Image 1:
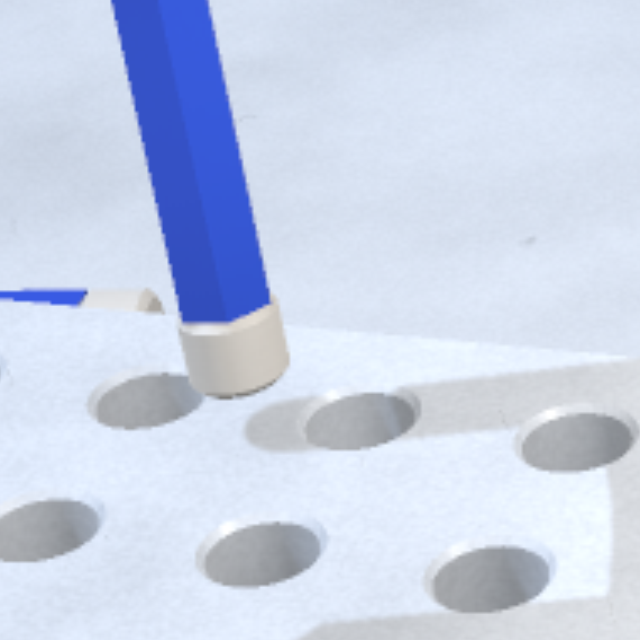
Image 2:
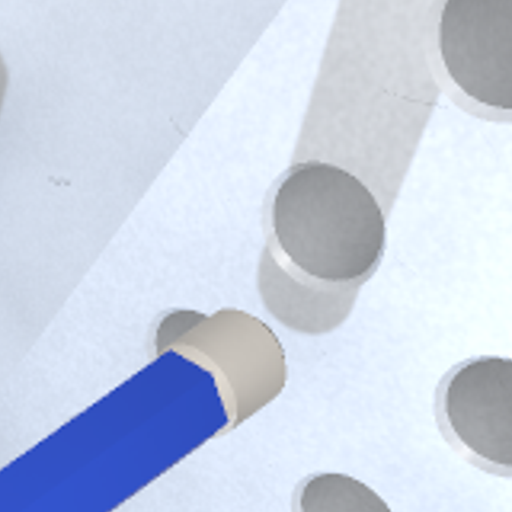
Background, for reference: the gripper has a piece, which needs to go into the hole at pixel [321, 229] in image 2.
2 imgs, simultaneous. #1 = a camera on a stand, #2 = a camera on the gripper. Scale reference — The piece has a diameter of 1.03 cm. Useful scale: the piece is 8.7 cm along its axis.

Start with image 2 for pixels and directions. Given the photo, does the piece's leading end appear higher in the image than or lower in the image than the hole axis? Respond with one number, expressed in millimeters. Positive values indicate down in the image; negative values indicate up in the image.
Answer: 5
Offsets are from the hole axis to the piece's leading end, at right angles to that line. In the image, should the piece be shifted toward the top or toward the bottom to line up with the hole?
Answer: Toward the top
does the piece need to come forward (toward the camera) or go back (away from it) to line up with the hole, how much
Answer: forward, 10 mm
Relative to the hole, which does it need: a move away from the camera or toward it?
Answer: toward
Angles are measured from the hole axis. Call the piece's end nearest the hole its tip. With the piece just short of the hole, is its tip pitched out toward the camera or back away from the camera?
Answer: Out toward the camera
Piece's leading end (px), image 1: (241,379)
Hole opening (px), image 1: (359,416)
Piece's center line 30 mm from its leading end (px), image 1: (183,109)
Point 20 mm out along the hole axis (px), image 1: (334,246)
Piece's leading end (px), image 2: (250,351)
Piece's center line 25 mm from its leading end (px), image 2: (62,487)
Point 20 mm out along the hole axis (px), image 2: (182,339)
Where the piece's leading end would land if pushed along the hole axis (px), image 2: (286,321)
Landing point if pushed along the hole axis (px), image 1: (249,427)
